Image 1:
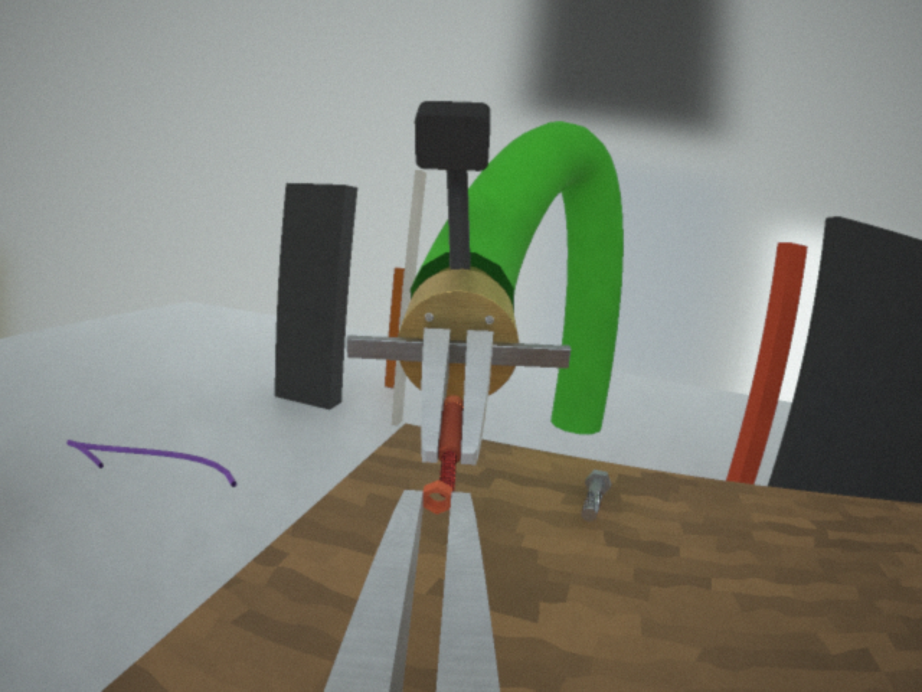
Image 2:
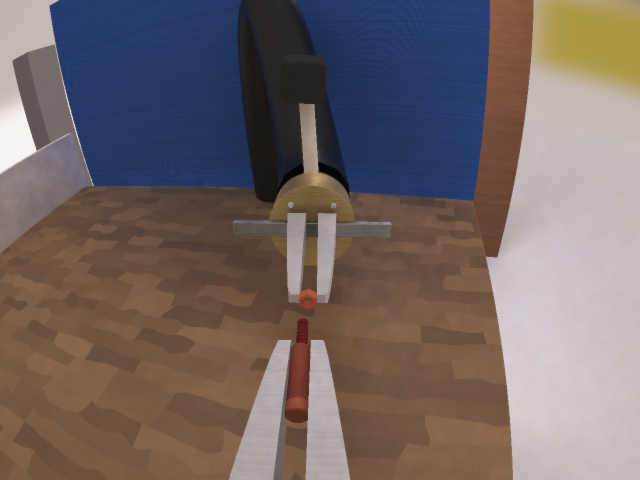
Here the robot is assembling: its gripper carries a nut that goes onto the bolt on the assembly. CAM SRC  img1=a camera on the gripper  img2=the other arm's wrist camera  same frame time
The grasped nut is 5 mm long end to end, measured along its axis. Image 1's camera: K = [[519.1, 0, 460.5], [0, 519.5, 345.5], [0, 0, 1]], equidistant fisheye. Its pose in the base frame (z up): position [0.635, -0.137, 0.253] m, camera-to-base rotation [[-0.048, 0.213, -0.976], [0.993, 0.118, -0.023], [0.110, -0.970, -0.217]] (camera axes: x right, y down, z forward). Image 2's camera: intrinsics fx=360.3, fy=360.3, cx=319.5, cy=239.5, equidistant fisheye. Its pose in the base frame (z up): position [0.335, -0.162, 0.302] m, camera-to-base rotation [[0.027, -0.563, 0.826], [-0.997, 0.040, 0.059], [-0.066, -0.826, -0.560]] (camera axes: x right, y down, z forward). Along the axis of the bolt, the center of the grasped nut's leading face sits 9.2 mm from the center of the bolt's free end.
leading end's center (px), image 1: [438, 493]
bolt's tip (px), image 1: [446, 492]
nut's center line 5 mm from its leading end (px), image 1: [436, 500]
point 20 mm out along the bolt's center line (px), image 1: [443, 529]
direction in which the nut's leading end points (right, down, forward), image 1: [0.08, -0.27, 0.96]
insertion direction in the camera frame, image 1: [0.03, -0.40, 0.92]
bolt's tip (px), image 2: [303, 322]
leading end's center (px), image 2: [307, 302]
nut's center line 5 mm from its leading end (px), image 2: [308, 296]
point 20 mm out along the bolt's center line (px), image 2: [304, 302]
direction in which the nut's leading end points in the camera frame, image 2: [-0.06, 0.51, -0.86]
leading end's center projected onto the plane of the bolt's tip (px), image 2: [307, 311]
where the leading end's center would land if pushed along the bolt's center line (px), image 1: [440, 476]
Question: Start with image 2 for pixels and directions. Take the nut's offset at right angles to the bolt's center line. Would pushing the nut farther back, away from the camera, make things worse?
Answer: No
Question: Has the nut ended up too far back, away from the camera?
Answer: No
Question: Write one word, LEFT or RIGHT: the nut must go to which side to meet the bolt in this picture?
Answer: LEFT
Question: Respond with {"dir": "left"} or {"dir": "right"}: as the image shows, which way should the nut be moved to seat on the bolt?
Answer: {"dir": "left"}
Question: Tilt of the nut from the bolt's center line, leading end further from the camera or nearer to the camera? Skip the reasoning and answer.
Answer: further
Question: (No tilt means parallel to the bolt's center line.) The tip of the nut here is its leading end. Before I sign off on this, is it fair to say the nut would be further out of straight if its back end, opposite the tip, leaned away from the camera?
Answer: No
